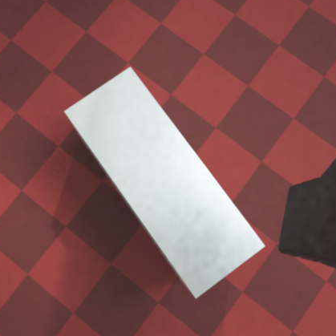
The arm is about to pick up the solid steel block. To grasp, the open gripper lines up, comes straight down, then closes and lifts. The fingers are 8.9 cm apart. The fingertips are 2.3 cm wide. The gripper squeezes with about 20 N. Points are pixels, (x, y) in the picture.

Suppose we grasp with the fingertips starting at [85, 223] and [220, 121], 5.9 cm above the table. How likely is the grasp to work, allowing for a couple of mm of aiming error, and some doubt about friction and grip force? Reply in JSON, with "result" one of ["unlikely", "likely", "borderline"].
{"result": "borderline"}
